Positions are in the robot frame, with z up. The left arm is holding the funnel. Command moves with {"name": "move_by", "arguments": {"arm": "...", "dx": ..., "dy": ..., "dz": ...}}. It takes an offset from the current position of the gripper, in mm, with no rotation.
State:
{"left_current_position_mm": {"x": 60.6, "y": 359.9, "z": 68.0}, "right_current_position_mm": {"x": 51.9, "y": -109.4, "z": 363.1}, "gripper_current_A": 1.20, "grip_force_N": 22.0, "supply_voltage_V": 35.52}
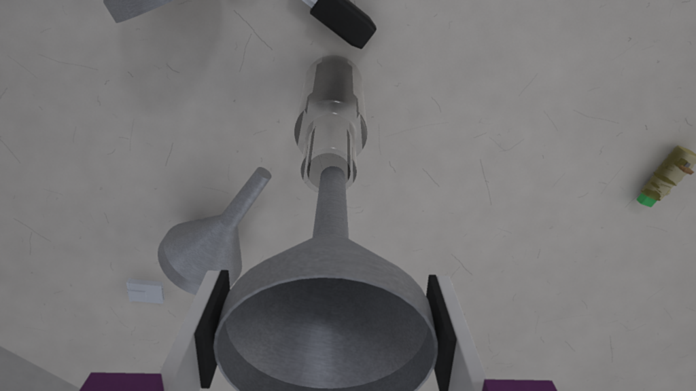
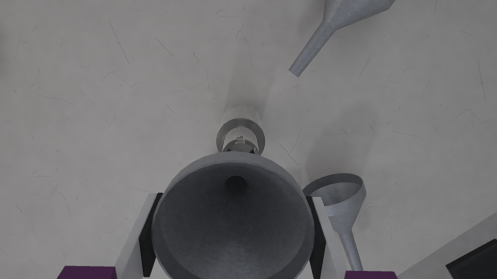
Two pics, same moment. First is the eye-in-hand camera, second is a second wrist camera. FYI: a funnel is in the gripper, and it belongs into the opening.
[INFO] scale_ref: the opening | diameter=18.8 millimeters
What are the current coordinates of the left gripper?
{"x": 60.6, "y": 359.9, "z": 68.0}
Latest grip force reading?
22.0 N
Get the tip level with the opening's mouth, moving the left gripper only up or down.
{"name": "move_by", "arguments": {"arm": "left", "dx": 0.0, "dy": 0.0, "dz": -1.8}}
